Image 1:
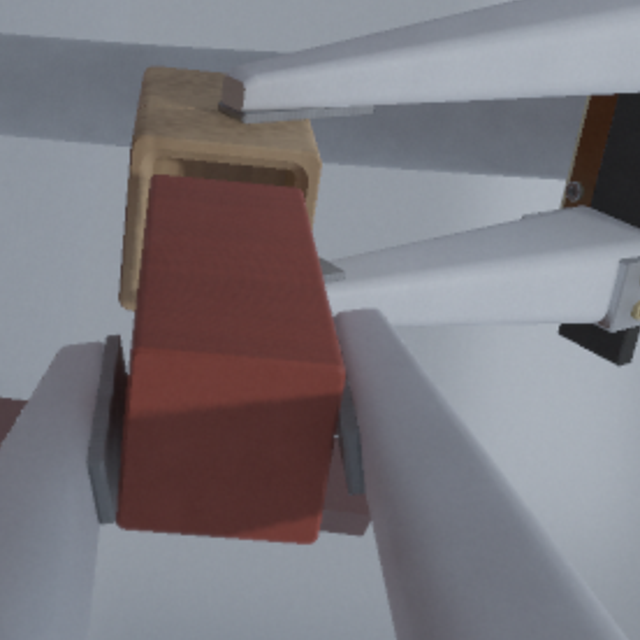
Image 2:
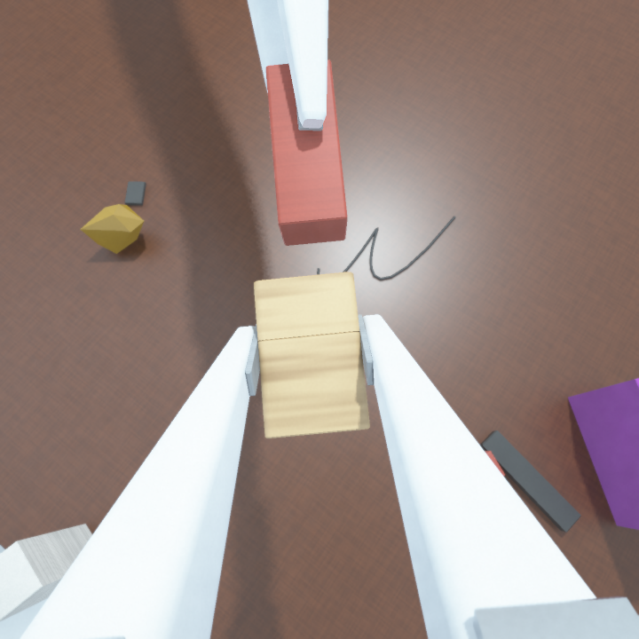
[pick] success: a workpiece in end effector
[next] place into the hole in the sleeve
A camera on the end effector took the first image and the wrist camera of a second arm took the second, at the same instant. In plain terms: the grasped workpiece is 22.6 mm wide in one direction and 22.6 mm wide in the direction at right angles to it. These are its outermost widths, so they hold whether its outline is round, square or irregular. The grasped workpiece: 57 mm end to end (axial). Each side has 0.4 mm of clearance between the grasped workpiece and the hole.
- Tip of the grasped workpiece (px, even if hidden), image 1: (219, 251)
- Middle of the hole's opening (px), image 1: (217, 234)
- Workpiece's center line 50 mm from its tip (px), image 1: (226, 418)
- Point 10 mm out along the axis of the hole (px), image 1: (218, 257)
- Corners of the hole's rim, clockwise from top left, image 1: (153, 159), (297, 174), (279, 305), (141, 292)
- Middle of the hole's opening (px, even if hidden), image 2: (305, 287)
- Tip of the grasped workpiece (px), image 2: (314, 233)
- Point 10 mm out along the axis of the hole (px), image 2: (303, 258)
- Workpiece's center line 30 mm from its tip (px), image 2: (306, 152)
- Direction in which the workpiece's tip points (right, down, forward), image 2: [0.09, 0.98, -0.16]
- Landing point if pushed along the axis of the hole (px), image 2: (319, 286)
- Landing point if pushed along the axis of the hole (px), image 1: (217, 208)
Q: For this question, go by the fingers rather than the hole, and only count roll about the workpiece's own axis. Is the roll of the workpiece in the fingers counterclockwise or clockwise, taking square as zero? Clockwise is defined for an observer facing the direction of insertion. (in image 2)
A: Clockwise
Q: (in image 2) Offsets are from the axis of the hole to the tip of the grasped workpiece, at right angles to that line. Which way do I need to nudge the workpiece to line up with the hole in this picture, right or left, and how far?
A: Left, 4.6 mm
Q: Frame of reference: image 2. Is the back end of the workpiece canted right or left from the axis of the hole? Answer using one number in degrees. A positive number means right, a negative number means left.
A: 0
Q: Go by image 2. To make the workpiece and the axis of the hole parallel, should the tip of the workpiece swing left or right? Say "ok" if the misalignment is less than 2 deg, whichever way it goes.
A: ok
